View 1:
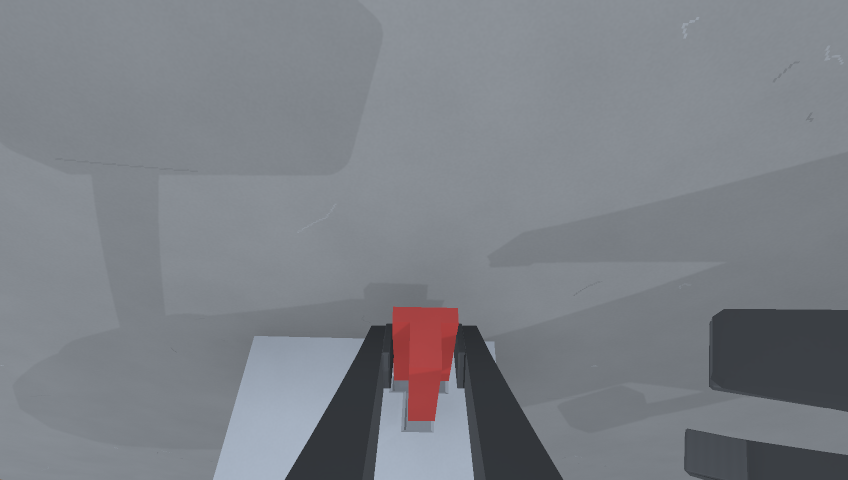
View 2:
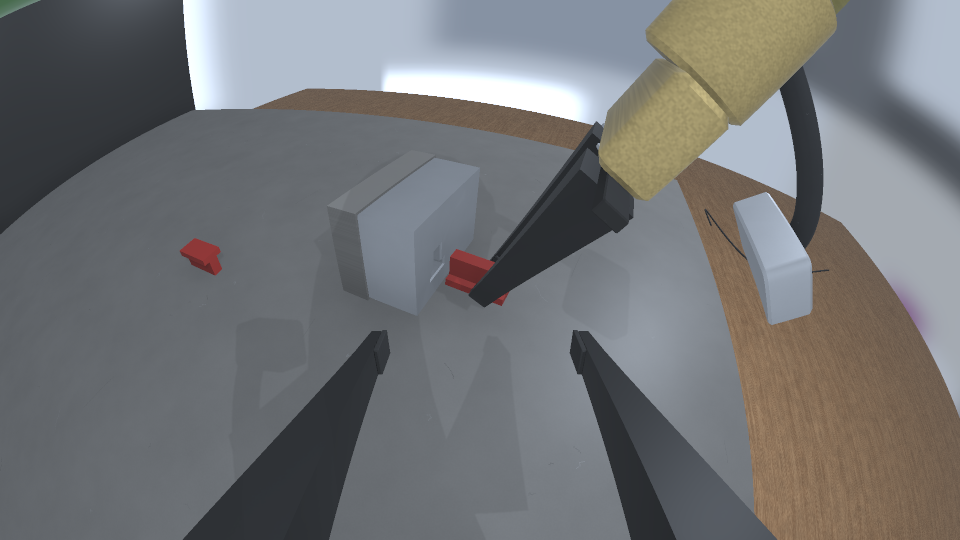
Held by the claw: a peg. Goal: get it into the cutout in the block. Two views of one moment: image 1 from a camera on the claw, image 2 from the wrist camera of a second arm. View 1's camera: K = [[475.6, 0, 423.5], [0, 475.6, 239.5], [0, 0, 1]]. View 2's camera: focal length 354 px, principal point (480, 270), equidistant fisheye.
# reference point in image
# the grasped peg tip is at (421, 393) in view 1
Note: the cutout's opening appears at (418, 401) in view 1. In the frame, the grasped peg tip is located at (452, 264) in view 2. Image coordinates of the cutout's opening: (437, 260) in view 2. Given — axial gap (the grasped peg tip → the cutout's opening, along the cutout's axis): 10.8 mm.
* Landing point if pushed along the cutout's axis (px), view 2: (436, 259)
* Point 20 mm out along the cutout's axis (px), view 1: (417, 377)
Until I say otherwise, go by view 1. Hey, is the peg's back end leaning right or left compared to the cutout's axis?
Right
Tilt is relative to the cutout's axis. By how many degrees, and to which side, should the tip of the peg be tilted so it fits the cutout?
2° to the right
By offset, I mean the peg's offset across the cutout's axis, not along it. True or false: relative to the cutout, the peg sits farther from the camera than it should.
False
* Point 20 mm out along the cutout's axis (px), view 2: (466, 269)
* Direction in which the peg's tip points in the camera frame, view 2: [-0.91, -0.33, 0.24]
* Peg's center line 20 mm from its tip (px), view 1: (423, 365)
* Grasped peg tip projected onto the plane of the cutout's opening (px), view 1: (421, 405)
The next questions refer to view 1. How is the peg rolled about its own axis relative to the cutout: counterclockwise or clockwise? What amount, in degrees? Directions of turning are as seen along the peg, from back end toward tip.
2° counterclockwise
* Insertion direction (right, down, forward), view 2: [-0.93, -0.30, 0.22]
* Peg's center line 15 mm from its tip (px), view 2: (474, 272)
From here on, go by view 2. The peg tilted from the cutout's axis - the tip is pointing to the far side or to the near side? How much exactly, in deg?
1° to the far side
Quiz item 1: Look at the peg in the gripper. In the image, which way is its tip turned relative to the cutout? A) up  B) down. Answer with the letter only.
A
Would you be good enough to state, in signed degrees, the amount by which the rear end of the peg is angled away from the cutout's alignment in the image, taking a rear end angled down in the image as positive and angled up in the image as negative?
+2°
